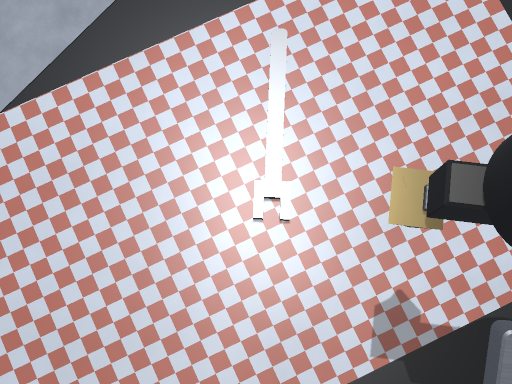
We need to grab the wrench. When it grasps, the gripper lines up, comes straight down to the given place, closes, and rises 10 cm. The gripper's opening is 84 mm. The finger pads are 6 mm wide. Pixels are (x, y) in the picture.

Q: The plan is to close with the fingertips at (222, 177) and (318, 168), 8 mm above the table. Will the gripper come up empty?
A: Yes.
